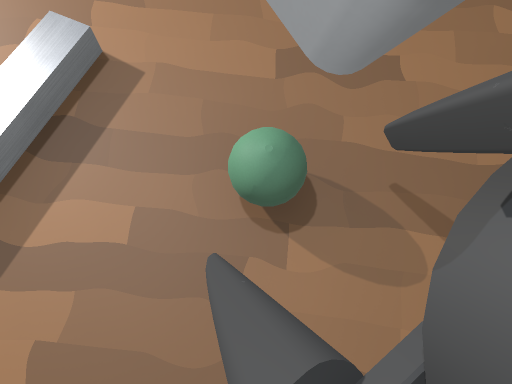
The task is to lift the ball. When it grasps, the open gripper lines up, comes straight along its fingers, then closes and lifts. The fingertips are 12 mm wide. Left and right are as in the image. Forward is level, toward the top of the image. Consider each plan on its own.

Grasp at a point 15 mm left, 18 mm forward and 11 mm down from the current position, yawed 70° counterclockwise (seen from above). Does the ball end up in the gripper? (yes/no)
yes

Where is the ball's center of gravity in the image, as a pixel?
(267, 167)

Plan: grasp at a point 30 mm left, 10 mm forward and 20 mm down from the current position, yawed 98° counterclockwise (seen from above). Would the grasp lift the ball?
Yes

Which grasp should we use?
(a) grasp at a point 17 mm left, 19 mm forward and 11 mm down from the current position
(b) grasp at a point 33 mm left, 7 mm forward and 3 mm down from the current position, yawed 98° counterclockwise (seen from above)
(a)

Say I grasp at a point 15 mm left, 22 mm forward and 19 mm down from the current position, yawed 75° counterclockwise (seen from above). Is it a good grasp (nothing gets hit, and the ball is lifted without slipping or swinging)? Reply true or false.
true

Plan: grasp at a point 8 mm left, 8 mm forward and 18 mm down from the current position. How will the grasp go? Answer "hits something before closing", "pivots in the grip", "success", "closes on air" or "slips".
slips

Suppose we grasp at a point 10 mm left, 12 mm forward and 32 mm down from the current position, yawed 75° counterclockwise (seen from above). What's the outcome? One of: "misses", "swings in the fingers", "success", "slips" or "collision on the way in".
collision on the way in

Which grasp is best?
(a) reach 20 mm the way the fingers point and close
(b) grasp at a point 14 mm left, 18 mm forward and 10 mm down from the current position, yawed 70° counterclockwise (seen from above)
(b)
